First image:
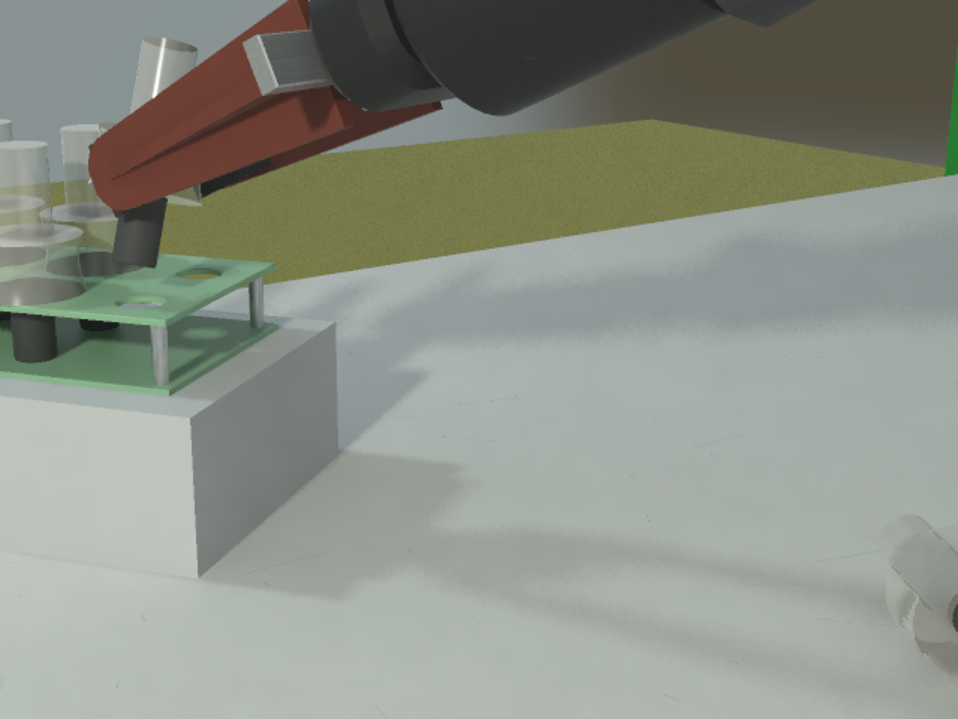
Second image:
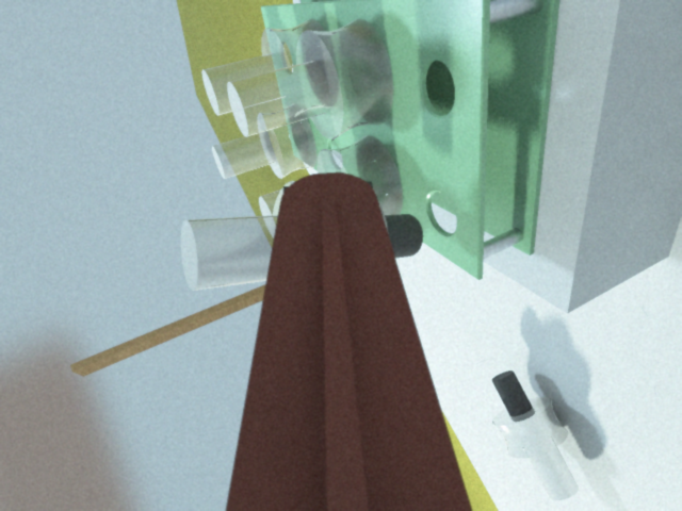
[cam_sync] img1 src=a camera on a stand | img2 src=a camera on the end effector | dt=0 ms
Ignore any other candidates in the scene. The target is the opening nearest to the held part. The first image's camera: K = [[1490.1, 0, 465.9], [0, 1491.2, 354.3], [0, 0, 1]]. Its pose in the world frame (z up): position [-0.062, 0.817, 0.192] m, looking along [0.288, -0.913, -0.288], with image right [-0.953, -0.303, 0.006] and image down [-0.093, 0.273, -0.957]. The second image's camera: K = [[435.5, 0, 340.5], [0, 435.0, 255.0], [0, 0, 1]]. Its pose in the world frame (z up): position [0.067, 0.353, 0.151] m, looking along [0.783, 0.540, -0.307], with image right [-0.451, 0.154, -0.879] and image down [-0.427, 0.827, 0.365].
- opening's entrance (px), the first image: [140, 301]
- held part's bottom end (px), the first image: [133, 264]
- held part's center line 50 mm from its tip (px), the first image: [160, 103]
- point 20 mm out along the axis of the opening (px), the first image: [136, 238]
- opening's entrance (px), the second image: [440, 213]
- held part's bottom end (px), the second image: [409, 235]
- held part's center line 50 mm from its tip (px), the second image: [260, 248]
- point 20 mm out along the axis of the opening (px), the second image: [388, 235]
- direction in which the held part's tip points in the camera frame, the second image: [0.85, -0.09, 0.52]
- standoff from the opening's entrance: 12.4 mm
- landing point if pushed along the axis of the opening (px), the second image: [441, 221]
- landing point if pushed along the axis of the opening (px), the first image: [135, 304]
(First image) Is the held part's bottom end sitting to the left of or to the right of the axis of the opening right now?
left
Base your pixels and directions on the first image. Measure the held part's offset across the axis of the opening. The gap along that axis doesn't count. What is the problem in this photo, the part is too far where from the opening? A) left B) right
A
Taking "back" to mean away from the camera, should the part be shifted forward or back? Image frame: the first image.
back
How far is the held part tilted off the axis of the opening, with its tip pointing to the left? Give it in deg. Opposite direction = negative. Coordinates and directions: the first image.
+13
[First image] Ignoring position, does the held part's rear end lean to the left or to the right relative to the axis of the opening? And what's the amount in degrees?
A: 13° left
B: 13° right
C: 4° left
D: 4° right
B
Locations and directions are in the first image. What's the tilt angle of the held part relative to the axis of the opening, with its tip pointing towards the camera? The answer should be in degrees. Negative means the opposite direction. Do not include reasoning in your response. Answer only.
+15
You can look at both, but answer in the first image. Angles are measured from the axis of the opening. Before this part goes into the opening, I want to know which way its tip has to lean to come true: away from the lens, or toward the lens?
Away from the lens
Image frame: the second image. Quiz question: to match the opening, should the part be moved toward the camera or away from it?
Toward it
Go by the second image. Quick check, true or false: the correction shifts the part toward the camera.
True
